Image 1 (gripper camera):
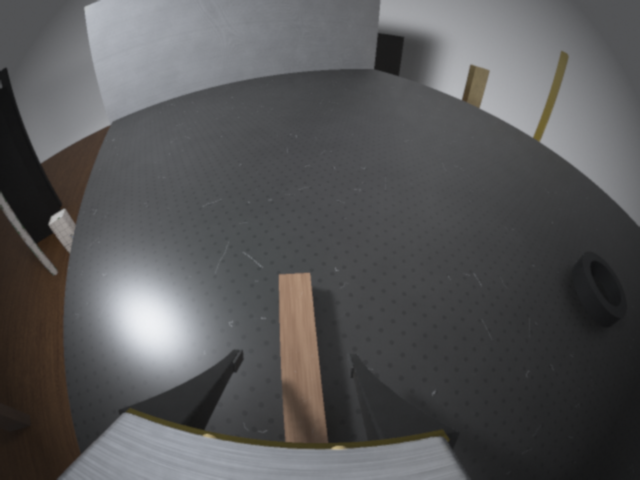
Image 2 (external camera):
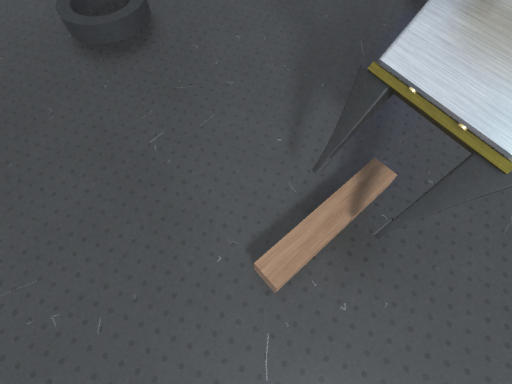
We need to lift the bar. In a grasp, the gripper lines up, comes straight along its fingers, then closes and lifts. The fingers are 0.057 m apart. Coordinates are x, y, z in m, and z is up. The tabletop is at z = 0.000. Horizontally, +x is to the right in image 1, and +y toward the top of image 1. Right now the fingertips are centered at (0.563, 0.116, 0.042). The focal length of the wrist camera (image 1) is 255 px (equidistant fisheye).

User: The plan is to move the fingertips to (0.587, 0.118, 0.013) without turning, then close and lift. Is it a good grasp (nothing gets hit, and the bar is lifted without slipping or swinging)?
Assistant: No
